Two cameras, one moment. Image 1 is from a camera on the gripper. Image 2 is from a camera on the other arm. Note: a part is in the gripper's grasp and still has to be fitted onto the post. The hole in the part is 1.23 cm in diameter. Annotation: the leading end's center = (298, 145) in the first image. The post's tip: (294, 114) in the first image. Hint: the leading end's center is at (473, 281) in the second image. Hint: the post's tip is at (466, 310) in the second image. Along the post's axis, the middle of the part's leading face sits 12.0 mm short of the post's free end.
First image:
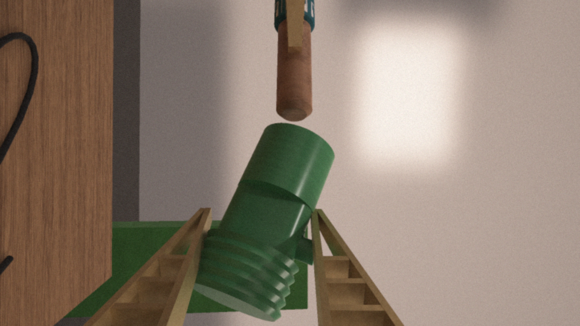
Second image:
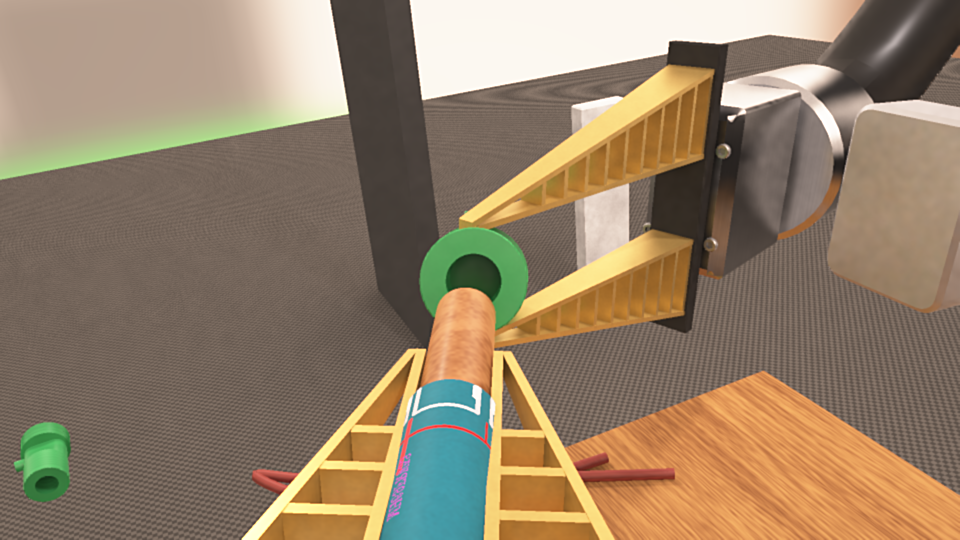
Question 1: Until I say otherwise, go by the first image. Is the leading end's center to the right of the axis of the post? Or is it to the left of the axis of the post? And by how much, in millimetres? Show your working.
Leading end at (298, 145), post at (294, 114)
Gap along the axis ≈ 12.0 mm
Pushed straight on, it lands at (298, 113)
Its miss has a component of 4.5 px right
Scale that way ≈ 3.06 px/mm
Offset = 4.5 / 3.06 = 1.5 mm
So: Right, 1.5 mm

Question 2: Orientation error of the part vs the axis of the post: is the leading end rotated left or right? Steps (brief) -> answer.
Leading end at (298, 145)
50 mm back along its center line: (232, 298)
If it were straight, that would be at (299, 310)
The difference has a component of 67.4 px left
At about 3.79 px/mm, that's 67.4 / 3.79 = 17.8 mm
Its rear end leans asin(17.8 / 50) = 21° that way, so its leading end points right
So: Right

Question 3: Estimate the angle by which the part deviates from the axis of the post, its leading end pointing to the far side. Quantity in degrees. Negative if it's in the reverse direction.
-1

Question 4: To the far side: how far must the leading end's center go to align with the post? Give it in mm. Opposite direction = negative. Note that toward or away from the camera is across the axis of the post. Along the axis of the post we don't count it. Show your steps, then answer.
The first image: leading end at (298, 145), post at (294, 114)
The second image: leading end at (473, 281), post at (466, 310)
Let g be the gap along the axis, d the offset away from the first image's camera, and s the offset to the right in the first image
s ≈ 1.5 mm
In the first image it looks 9.5 mm out along the axis: 0.83 g + 0.56 d = 9.5
In the second image it looks 0.7 mm across the axis (right is positive): -1.0 d - 0.09 s = 0.7
Solving: g = 12.0 mm, d = -0.8 mm
So: 0.8
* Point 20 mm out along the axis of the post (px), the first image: (294, 169)
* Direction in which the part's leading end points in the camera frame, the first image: [0.36, -0.83, 0.42]
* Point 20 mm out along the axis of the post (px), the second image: (471, 273)
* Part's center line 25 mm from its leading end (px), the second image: (475, 277)
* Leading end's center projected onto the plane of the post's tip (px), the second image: (470, 304)
